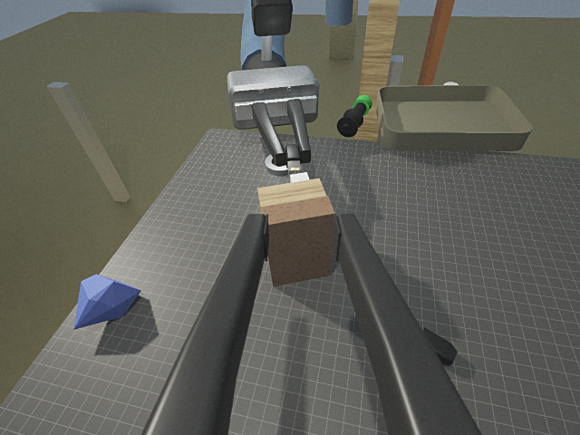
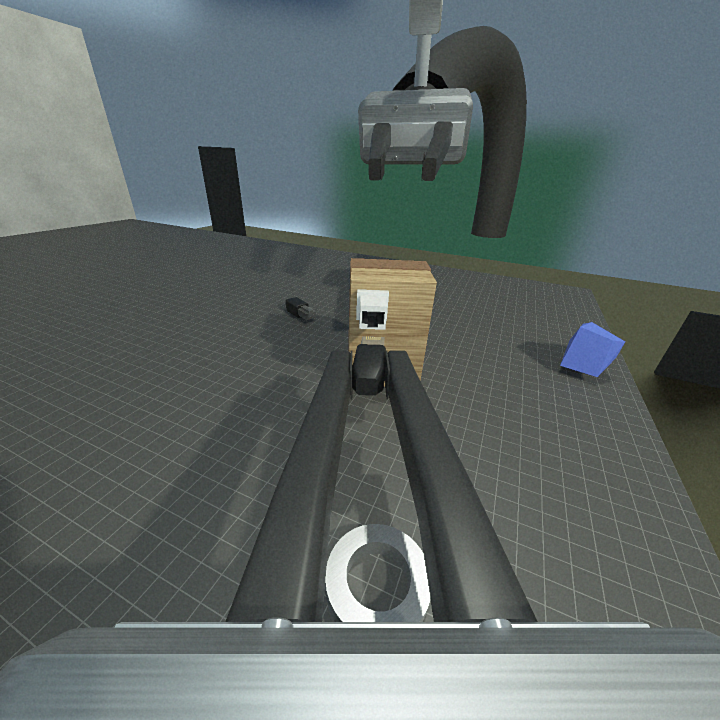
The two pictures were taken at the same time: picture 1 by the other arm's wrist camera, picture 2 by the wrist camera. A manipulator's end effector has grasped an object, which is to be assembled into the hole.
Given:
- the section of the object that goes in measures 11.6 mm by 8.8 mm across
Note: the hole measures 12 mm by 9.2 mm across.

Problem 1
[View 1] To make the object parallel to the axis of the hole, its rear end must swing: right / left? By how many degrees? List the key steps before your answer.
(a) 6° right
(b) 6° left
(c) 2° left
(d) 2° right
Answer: Tip at [295, 173]
30 mm back along its center line: [292, 154]
If it were straight, that would be at [289, 155]
The difference has a component of 3.1 px right
At about 0.99 px/mm, that's 3.1 / 0.99 = 3.1 mm
Its rear end leans asin(3.1 / 30) = 6° that way, so its tip points left
Answer: b
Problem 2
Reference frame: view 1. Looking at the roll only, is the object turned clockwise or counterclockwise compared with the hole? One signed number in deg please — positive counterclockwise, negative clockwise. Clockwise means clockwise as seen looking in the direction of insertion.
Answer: 3
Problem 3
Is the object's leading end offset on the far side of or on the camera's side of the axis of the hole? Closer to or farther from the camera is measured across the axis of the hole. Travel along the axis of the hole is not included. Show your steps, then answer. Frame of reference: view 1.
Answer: View 1: tip at [295, 173], hole at [298, 180]
View 2: tip at [373, 342], hole at [373, 317]
Let g be the gap along the axis, d the offset away from view 1's camera, and s the offset to the right in view 1
s ≈ -1.1 mm
In view 1 it looks 7.2 mm out along the axis: 0.64 g - 0.77 d = 7.2
In view 2 it looks 12.8 mm out along the axis: 0.42 g + 0.85 d - 0.31 s = 12.8
Solving: g = 18.1 mm, d = 5.7 mm
Answer: Far side
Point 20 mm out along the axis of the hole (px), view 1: [294, 166]
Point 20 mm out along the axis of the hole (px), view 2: [374, 333]
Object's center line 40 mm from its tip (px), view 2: [367, 385]
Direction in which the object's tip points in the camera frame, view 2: [0.10, -0.50, 0.86]
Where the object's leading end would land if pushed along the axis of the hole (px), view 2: [372, 327]
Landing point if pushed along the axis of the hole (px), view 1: [299, 185]
